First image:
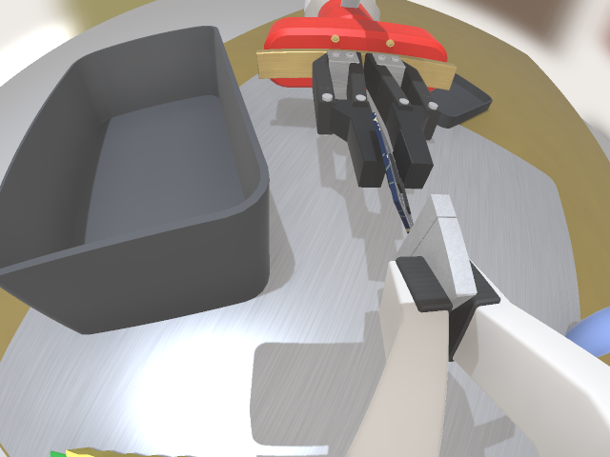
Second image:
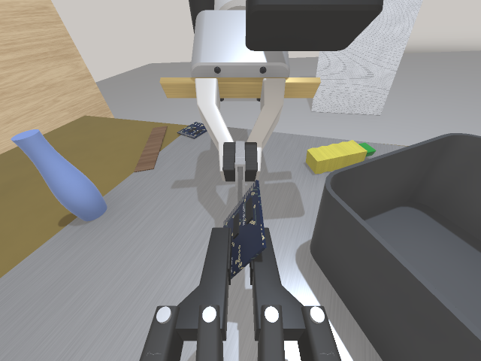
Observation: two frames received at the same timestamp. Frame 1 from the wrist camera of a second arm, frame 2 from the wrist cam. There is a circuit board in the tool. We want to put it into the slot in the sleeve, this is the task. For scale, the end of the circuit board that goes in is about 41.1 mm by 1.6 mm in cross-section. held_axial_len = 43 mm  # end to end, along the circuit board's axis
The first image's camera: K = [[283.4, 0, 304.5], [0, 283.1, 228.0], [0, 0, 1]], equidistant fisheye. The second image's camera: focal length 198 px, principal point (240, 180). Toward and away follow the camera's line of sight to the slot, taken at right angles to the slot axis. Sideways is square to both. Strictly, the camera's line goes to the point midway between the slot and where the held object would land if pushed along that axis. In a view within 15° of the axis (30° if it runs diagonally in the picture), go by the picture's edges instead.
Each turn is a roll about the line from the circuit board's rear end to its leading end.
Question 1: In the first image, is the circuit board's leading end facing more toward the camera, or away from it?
Toward
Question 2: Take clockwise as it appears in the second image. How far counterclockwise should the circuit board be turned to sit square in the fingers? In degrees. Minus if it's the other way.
29.1
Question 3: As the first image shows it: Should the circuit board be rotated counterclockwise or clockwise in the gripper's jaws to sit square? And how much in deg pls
Clockwise, 29.1°
